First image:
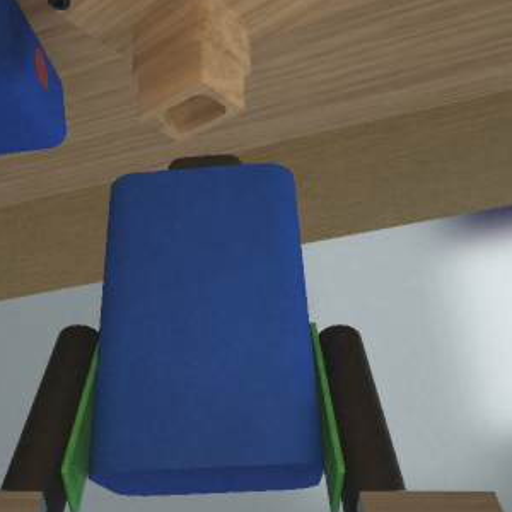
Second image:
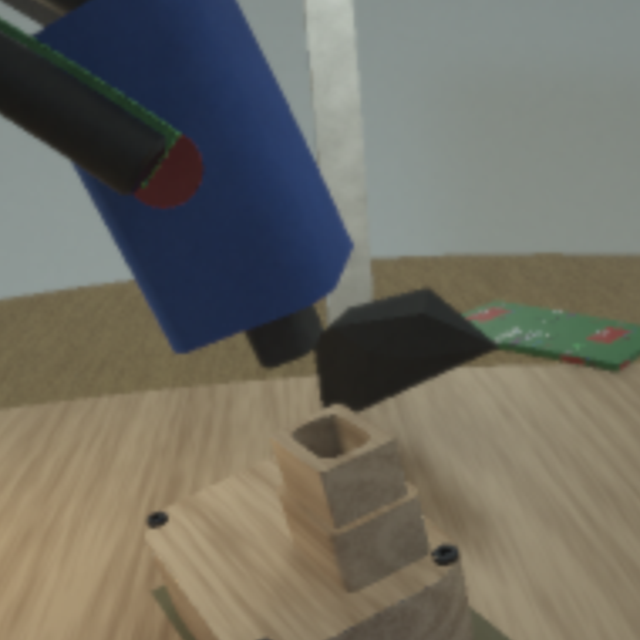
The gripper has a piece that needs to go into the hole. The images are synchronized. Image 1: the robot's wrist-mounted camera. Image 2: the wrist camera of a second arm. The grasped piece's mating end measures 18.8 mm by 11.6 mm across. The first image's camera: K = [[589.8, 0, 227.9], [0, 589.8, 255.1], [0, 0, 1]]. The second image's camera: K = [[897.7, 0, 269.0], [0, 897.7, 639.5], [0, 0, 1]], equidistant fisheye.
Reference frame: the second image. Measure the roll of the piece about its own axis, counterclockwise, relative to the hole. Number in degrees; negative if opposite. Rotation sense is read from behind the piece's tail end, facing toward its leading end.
-35
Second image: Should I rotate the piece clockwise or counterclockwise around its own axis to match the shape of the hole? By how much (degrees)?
Counterclockwise, 35°
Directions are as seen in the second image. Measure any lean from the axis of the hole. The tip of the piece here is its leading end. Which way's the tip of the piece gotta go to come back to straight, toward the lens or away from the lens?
Away
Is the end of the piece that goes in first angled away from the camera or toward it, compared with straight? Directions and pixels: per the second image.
toward
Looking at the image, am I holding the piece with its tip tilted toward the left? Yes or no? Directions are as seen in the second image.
No
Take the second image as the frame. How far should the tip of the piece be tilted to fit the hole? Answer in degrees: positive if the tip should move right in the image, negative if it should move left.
-9°
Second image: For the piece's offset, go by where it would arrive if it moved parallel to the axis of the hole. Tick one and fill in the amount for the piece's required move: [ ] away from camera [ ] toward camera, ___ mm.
Toward camera, 5 mm
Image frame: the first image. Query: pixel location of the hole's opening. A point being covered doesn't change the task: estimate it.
(190, 114)
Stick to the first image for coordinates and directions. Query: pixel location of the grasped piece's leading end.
(206, 169)
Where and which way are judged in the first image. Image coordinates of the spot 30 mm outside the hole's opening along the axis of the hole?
(189, 216)
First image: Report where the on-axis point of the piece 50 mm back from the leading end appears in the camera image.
(209, 356)
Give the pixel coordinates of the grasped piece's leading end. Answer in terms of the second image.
(293, 347)
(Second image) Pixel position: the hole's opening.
(329, 435)
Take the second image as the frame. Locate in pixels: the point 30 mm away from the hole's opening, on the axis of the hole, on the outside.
(291, 300)
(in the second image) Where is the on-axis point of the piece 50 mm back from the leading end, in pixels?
(181, 121)
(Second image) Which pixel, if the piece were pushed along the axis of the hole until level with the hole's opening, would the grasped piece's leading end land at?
(316, 427)
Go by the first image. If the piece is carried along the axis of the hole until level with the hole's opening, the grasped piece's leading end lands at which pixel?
(206, 106)
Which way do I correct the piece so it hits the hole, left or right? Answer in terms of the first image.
left
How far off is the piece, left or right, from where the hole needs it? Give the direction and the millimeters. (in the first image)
4 mm right
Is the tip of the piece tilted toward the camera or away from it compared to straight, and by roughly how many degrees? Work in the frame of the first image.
Away from the camera, 10°
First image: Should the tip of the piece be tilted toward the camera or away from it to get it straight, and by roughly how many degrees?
Toward the camera, 10°
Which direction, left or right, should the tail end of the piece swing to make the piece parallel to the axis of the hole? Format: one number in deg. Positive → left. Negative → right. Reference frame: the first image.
1
